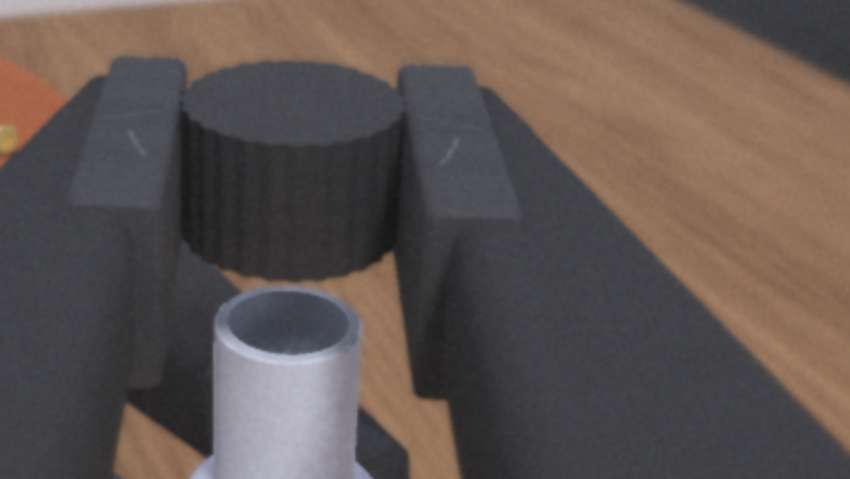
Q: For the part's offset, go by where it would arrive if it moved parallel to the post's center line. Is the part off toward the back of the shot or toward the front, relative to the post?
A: Toward the front

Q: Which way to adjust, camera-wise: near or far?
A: Far.

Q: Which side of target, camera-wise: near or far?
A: Near.
